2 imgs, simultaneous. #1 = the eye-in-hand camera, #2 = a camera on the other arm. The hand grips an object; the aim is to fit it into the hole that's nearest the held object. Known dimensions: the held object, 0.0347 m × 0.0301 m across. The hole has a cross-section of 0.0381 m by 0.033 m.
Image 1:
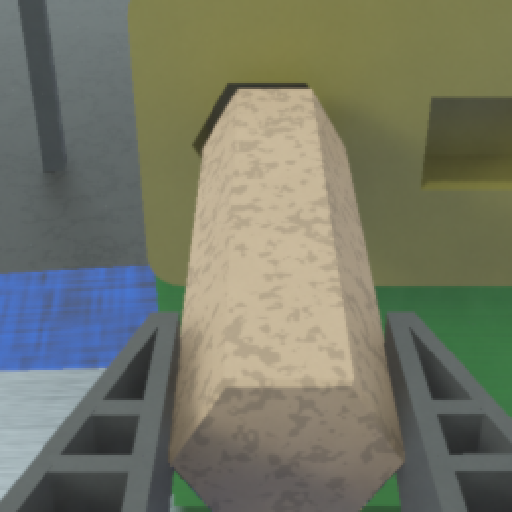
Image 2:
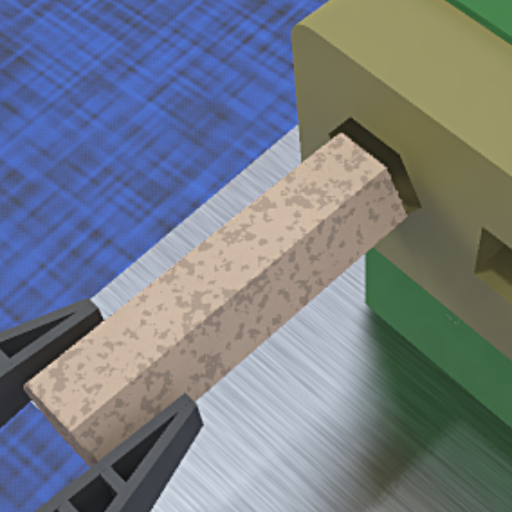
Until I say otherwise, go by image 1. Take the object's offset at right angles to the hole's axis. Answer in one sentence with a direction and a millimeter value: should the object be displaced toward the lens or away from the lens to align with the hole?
It should be displaced 2 mm away from the lens.
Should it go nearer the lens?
No
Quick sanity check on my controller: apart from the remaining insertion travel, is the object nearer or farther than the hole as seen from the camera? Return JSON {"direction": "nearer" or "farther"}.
{"direction": "nearer"}
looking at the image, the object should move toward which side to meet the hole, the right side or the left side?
the left side
